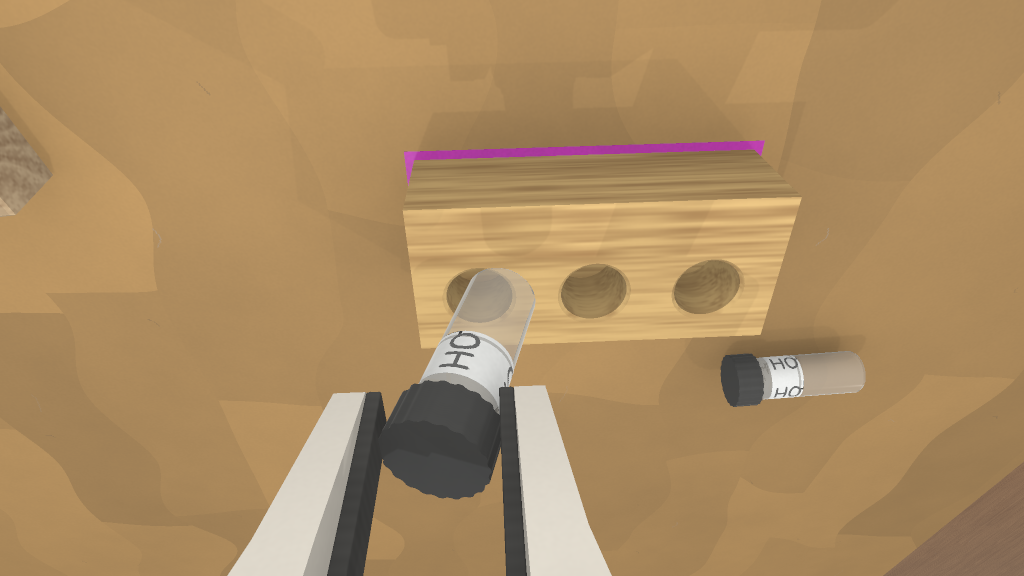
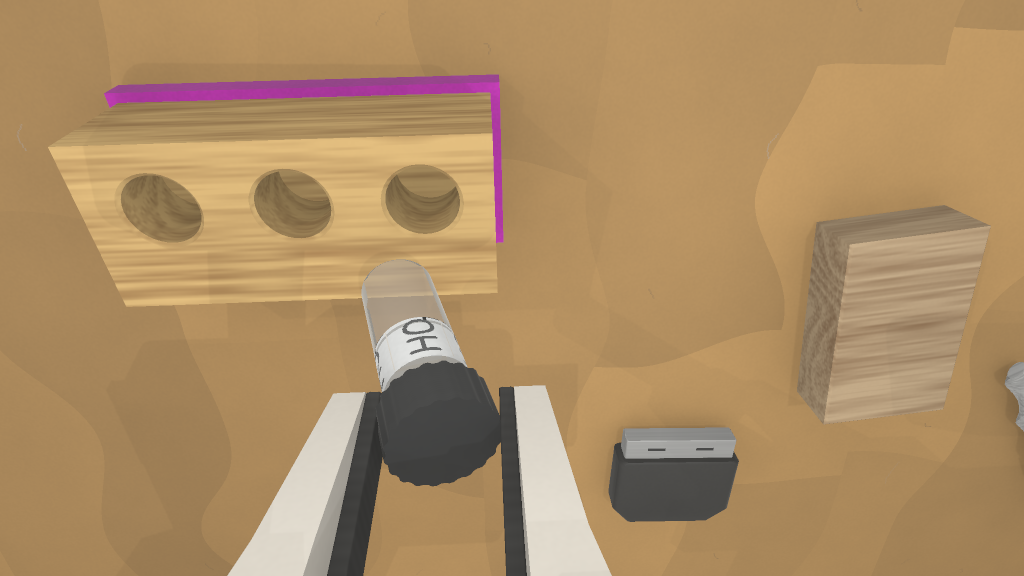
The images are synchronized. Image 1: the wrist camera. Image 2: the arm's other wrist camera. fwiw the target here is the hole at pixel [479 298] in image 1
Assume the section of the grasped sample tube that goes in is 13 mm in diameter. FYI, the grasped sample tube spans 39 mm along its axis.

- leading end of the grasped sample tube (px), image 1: x=502, y=293
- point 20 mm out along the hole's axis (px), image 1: x=479, y=361
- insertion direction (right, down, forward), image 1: [-0.04, -0.58, 0.81]
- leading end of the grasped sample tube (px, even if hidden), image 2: x=396, y=287
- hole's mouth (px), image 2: x=422, y=203
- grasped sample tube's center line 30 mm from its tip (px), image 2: x=430, y=396
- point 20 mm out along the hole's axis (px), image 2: x=413, y=258
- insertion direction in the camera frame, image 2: [-0.04, -0.58, 0.81]
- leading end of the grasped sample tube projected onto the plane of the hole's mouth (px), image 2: x=404, y=250
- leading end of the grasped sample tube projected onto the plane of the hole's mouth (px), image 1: x=500, y=257
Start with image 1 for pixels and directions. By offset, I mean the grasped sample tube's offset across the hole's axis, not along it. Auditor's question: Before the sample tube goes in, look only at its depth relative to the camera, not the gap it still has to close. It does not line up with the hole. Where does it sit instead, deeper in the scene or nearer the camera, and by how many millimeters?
Nearer the camera, 10 mm
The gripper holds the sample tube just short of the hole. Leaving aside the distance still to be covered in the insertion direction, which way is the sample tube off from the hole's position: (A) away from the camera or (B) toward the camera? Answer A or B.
B
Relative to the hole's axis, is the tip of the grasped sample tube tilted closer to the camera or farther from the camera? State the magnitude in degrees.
closer, 1°
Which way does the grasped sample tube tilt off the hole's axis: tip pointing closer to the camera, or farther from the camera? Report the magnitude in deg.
closer, 1°
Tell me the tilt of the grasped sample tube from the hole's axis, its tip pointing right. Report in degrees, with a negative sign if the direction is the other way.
16
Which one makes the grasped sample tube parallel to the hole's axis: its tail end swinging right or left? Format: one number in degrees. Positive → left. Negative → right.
-16
